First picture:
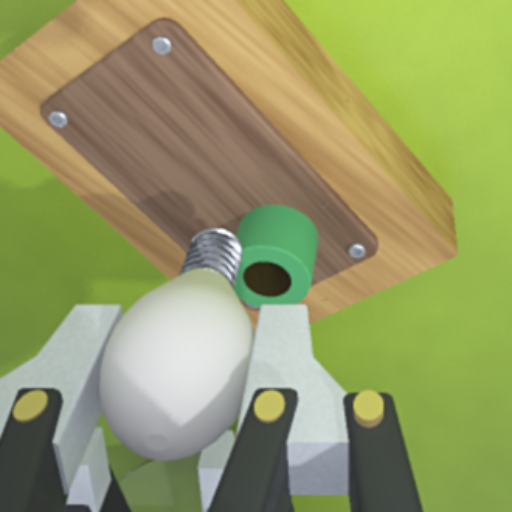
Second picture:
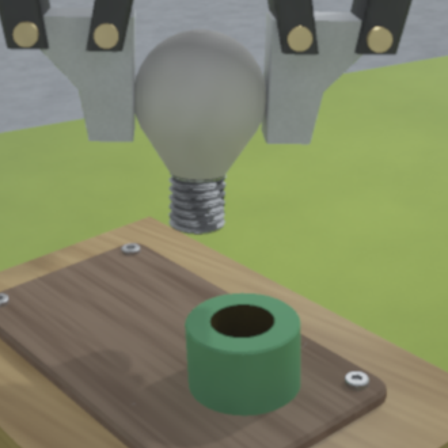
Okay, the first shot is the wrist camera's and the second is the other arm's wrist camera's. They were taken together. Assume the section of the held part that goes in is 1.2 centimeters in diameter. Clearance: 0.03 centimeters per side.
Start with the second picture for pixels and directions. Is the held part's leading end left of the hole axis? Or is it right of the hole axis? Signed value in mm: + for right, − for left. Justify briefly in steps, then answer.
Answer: Leading end at (196, 225), hole at (242, 320)
Gap along the axis ≈ 10.6 mm
Pushed straight in, it lands at (198, 269)
Its miss has a component of 41.1 px left
Scale that way ≈ 4.91 px/mm
Offset = 41.1 / 4.91 = 8.4 mm
=> -8.4
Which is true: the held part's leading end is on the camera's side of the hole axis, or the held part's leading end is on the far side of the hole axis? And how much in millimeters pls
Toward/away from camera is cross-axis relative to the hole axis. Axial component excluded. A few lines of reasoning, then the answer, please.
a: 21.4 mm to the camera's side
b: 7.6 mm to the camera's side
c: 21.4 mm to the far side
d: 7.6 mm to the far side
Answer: The second picture: leading end at (196, 225), hole at (242, 320)
The first picture: leading end at (216, 248), hole at (267, 279)
Let g be the gap along the axis, d the offset away from the second picture's camera, and s the offset to the right in the second picture
s ≈ -8.4 mm
In the second picture it looks 20.1 mm out along the axis: 0.85 g + 0.52 d + 0.01 s = 20.1
In the first picture it looks -3.7 mm out along the axis: 0.78 g - 0.61 d - 0.13 s = -3.7
Solving: g = 10.6 mm, d = 21.4 mm
=> c
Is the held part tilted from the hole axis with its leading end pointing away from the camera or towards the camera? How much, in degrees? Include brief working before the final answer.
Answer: If it were straight, the held part would be seen about 64° from end-on
It's seen about 69° from end-on
Its back end leans 69 - 64 = 5° away from the camera, so its leading end points towards the camera
=> 5 degrees towards
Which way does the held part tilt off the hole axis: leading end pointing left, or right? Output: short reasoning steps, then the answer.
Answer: Leading end at (196, 225)
30 mm back along its center line: (200, 84)
If it were straight, that would be at (189, 88)
The difference has a component of 10.8 px right
At about 5.04 px/mm, that's 10.8 / 5.04 = 2.1 mm
Its back end leans asin(2.1 / 30) = 4° that way, so its leading end points left
=> left
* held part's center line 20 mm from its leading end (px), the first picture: (192, 326)
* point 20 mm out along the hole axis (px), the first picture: (247, 356)
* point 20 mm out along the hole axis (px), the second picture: (239, 227)
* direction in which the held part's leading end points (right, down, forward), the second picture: [-0.02, 0.95, 0.32]
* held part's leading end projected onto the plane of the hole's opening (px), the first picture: (229, 212)
